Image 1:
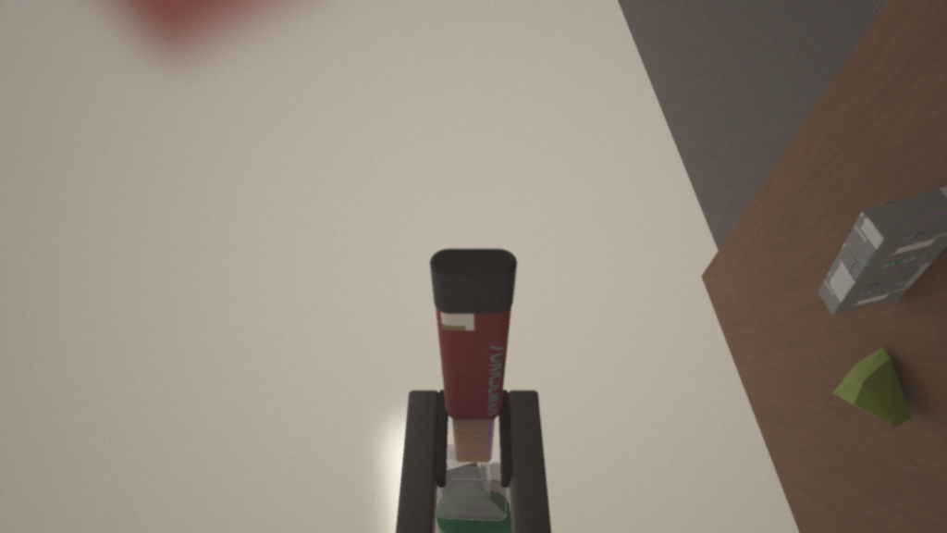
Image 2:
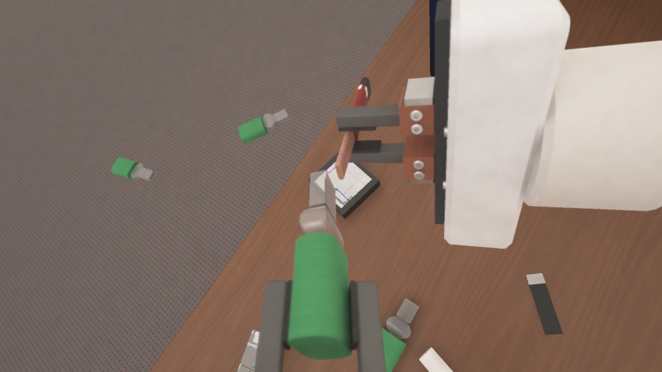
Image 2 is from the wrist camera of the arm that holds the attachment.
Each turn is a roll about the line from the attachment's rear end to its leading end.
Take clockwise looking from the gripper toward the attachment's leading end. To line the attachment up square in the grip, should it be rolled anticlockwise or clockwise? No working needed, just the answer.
clockwise
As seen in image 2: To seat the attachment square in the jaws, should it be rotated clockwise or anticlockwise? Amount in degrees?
clockwise, 19 deg
